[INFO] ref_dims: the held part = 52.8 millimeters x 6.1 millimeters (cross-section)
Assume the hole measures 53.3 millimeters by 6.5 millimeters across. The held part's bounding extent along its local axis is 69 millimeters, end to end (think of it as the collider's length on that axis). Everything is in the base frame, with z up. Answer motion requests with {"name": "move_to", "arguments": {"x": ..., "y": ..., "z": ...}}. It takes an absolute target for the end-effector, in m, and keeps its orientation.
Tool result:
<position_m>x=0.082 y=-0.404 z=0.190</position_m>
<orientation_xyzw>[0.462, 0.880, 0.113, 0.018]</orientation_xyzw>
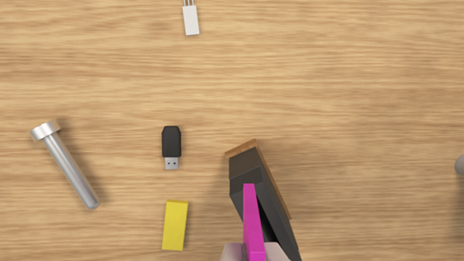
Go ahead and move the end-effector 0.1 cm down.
{"name": "move_to", "arguments": {"x": 0.082, "y": -0.404, "z": 0.189}}
